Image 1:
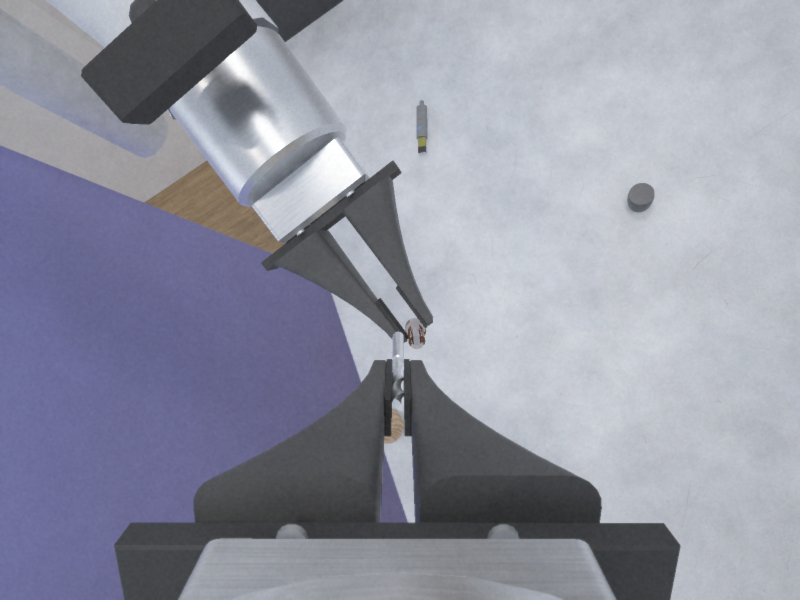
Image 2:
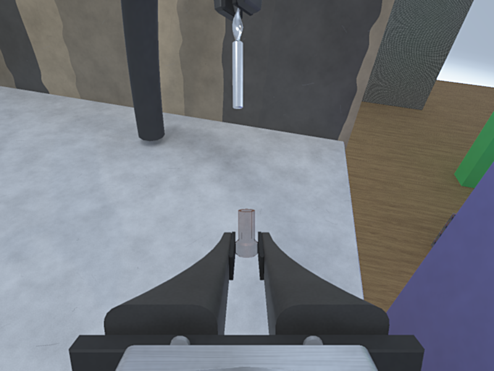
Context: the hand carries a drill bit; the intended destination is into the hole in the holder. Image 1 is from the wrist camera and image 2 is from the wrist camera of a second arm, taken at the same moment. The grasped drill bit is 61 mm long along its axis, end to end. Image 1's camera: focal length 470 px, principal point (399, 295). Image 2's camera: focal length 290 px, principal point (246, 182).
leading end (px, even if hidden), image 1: (398, 336)
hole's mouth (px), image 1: (416, 341)
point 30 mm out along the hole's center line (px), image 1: (419, 362)
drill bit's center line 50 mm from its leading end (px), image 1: (398, 388)
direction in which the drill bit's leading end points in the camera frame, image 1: [0.00, -0.24, 0.97]
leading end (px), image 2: (237, 108)
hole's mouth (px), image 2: (246, 210)
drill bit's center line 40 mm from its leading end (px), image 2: (237, 11)
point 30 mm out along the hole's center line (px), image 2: (246, 153)
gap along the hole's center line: 0.050 m
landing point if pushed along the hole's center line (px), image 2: (238, 219)
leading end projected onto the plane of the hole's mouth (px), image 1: (398, 305)

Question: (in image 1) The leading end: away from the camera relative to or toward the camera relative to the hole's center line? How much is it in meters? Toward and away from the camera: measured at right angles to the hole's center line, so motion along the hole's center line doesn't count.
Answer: toward, 0.020 m

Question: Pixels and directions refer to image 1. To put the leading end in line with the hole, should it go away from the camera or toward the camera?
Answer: away

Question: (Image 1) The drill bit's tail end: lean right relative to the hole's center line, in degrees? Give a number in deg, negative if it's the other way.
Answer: 0

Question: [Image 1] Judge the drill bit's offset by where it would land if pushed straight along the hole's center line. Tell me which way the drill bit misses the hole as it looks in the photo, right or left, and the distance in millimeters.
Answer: Left, 9 millimeters

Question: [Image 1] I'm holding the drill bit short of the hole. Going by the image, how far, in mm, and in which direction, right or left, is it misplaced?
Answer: 9 mm, left

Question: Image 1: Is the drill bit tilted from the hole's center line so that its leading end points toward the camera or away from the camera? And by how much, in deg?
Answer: 0°
